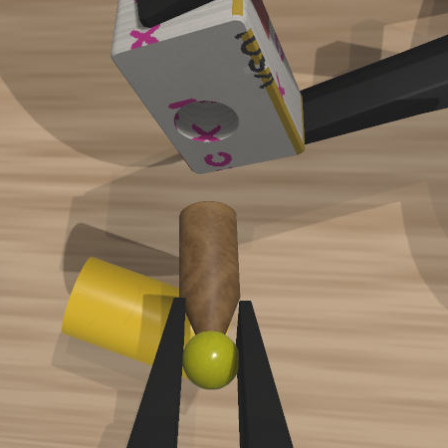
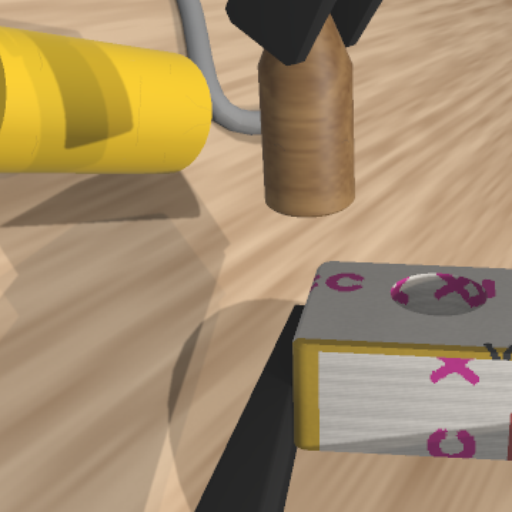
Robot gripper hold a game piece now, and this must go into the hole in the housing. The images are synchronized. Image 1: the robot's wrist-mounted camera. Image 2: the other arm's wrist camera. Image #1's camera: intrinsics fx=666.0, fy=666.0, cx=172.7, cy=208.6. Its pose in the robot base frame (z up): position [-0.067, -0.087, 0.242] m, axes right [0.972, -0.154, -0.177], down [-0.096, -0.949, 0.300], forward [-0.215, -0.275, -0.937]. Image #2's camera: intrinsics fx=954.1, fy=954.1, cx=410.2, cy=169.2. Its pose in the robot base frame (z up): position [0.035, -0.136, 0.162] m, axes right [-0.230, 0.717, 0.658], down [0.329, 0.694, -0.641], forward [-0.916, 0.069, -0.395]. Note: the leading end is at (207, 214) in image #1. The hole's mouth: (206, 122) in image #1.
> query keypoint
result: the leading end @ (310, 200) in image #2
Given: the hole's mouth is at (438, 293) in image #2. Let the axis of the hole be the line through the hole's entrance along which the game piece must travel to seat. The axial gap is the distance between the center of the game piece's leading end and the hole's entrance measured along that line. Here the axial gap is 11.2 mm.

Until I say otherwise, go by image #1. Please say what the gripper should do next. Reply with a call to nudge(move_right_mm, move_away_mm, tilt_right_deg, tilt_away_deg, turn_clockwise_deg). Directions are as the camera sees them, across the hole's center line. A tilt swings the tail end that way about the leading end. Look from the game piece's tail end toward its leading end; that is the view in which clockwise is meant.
nudge(-1.2, -21.5, -3, 0, 0)
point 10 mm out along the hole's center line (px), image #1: (204, 158)
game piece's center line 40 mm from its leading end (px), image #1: (211, 379)
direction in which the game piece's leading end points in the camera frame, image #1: [0.01, -0.86, 0.52]
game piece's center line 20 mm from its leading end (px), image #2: (305, 74)
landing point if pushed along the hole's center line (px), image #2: (310, 267)
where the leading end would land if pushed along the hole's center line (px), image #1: (209, 176)
